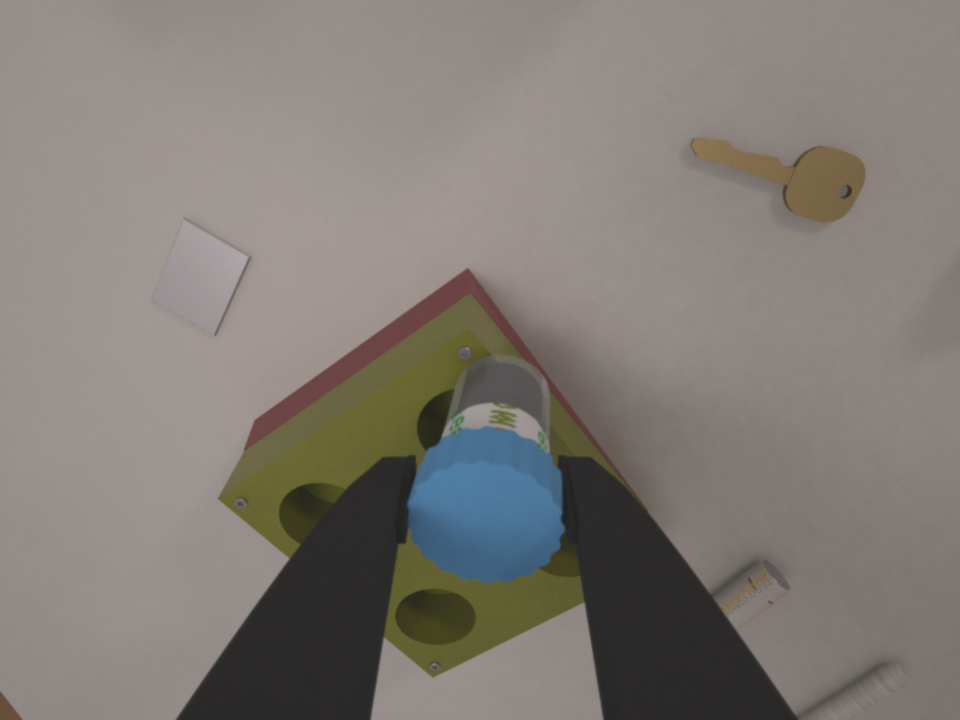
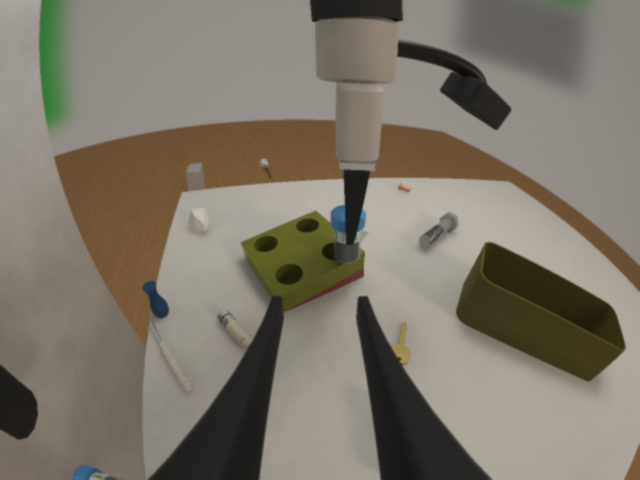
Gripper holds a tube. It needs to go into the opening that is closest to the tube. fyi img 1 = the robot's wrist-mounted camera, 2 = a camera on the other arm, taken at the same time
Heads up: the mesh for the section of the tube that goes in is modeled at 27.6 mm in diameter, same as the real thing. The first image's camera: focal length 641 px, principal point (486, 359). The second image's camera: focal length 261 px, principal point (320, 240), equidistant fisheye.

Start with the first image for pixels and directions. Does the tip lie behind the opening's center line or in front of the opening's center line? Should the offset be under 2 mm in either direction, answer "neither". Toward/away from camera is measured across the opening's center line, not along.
In front
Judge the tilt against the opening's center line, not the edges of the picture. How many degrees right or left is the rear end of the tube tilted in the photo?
5° left.
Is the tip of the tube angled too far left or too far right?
Too far right
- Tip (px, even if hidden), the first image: (502, 395)
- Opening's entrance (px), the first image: (465, 429)
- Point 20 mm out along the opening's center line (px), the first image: (463, 470)
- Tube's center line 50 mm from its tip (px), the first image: (486, 511)
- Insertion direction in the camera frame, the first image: [0.00, -0.47, 0.88]
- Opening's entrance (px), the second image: (334, 251)
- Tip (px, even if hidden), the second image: (347, 256)
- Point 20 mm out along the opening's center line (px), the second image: (334, 237)
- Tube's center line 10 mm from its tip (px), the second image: (347, 249)
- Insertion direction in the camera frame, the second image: [0.05, 0.75, 0.66]
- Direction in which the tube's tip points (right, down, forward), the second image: [0.04, 0.81, 0.58]
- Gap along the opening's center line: 2.5 mm
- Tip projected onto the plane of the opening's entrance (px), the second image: (347, 258)
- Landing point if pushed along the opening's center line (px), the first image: (502, 390)
